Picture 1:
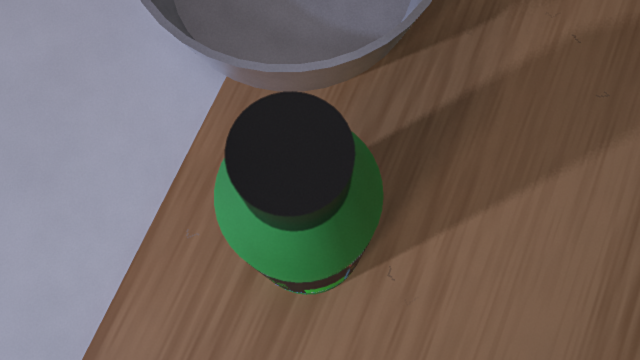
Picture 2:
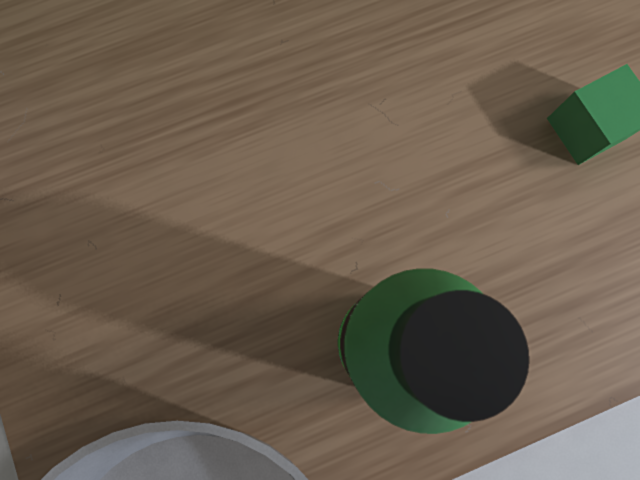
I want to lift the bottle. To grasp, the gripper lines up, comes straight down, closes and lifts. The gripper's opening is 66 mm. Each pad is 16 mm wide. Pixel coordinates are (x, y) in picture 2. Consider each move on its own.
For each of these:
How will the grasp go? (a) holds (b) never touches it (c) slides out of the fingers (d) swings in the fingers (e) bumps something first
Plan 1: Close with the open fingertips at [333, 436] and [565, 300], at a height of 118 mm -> a
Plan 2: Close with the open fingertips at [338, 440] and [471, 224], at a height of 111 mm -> a
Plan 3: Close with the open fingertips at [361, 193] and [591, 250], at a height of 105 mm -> b
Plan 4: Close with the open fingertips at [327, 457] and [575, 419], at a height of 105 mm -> c
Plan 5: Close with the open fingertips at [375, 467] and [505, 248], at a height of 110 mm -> a
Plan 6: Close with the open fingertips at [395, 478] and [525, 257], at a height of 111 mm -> a
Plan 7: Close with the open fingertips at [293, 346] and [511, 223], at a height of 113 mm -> c
